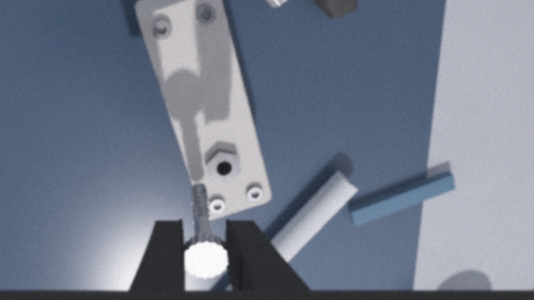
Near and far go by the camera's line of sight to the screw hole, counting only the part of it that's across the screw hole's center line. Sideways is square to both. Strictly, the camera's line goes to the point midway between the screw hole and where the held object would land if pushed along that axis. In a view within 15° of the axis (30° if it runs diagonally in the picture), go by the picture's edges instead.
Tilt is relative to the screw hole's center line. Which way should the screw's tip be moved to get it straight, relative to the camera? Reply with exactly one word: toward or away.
away

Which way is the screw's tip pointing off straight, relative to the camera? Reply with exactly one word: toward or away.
toward

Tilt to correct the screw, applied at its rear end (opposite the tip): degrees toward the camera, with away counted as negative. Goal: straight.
3°

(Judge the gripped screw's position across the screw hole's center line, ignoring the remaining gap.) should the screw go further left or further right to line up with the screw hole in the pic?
further right

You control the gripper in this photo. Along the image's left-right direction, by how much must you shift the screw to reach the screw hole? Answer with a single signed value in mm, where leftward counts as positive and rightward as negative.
-9.6 mm

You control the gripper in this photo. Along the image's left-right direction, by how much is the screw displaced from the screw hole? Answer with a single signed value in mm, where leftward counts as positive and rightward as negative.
+9.6 mm

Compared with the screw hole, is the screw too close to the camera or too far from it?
Too far

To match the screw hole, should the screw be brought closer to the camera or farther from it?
Closer

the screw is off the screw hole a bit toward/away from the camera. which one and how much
away, 3.4 mm

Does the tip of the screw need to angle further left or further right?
Further left

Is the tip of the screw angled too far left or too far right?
Too far right

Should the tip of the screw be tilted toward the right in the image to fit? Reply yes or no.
no
